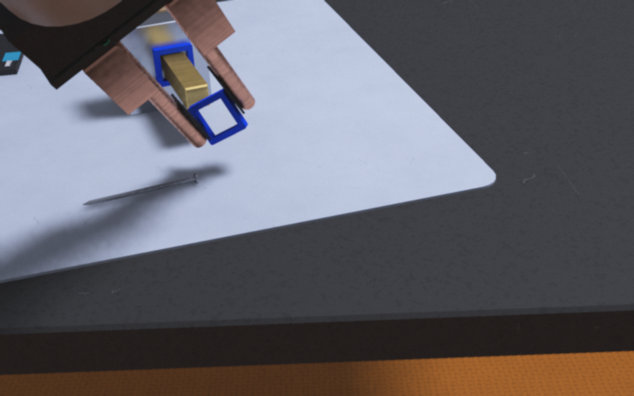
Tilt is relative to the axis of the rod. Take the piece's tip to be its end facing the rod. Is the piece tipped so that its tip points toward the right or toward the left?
Its tip points toward the right.

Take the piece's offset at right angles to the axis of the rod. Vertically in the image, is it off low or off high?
High

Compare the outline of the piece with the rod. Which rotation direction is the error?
Counterclockwise

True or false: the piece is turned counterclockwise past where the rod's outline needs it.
True

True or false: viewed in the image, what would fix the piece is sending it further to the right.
False

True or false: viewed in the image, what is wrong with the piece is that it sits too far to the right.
True
